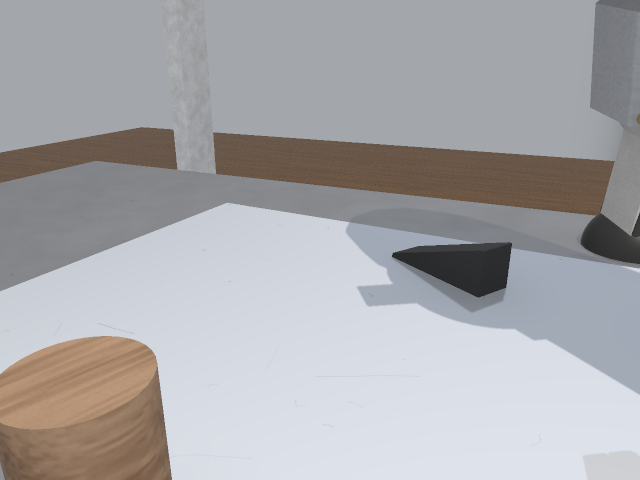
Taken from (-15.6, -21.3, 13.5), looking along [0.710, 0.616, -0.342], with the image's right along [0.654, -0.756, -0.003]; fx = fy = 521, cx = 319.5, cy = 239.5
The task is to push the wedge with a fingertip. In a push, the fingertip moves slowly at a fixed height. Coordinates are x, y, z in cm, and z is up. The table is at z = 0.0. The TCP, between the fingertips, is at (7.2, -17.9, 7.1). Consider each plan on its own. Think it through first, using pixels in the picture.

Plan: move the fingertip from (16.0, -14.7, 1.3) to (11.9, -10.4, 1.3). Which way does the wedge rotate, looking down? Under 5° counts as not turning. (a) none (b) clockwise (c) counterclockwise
Center of mass: (458, 262)
Path: (586, 270) to (486, 272)
Looking along the push, its line passes 2.3 cm left of the center of mass.
Pushing on the left turns it clockwise.
Answer: b

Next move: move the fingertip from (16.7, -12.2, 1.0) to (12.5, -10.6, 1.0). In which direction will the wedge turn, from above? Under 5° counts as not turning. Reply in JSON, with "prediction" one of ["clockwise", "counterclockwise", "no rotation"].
Center of mass: (458, 262)
Path: (546, 260) to (495, 274)
Looking along the push, its line passes 2.5 cm left of the center of mass.
Pushing on the left turns it clockwise.
Answer: {"prediction": "clockwise"}
